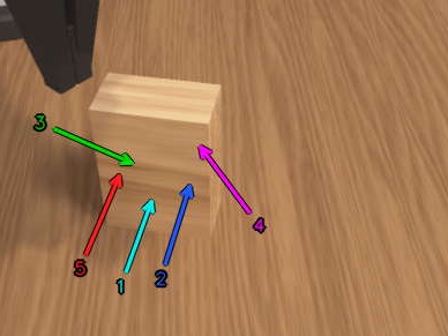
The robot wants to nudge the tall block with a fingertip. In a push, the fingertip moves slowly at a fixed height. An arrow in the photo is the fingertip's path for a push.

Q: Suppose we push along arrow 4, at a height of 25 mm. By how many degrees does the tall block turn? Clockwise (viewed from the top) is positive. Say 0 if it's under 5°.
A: -46

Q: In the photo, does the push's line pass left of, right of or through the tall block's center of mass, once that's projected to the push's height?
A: Right of it

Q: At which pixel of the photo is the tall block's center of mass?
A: (160, 158)
